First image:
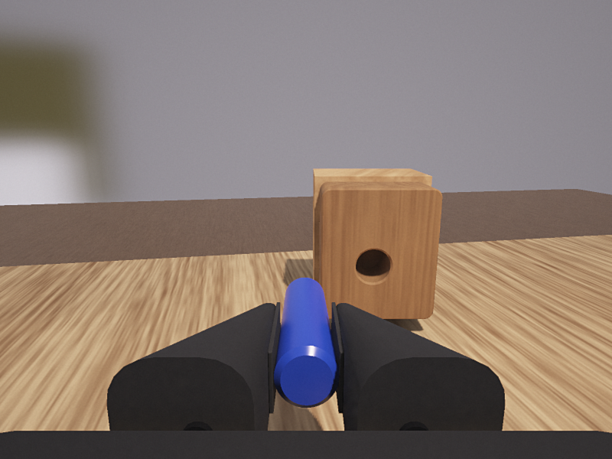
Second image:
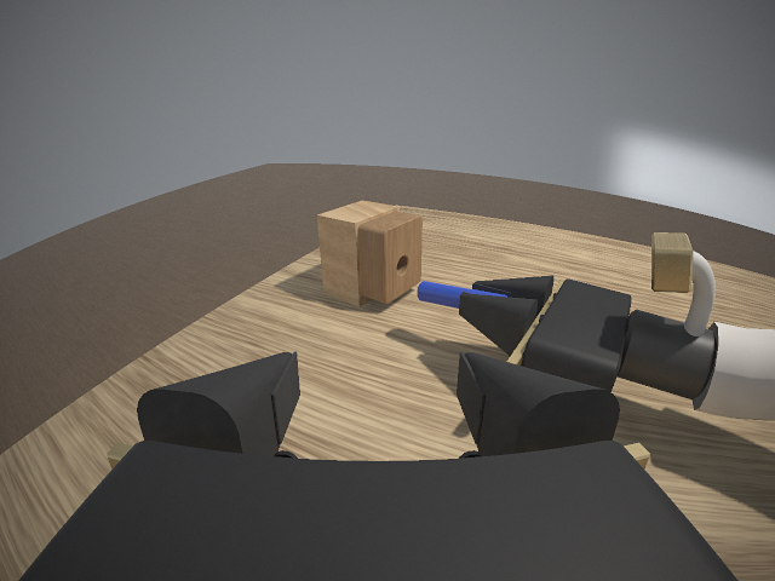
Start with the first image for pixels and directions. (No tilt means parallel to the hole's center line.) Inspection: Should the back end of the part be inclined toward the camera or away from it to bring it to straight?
The back end should be inclined 6.2° away from the camera.

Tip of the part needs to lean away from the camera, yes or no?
No

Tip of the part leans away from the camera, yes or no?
Yes

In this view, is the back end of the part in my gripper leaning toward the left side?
No

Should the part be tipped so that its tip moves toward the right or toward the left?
Its tip should move toward the right.

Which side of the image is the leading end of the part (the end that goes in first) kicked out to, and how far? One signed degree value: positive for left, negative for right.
2.2°

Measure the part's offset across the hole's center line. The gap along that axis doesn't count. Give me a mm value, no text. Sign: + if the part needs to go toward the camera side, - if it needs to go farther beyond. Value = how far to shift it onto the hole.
-10.2

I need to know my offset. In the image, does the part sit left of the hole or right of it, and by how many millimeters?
Left of it, 32.6 mm

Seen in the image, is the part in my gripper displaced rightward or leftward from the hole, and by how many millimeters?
Leftward, 32.6 mm
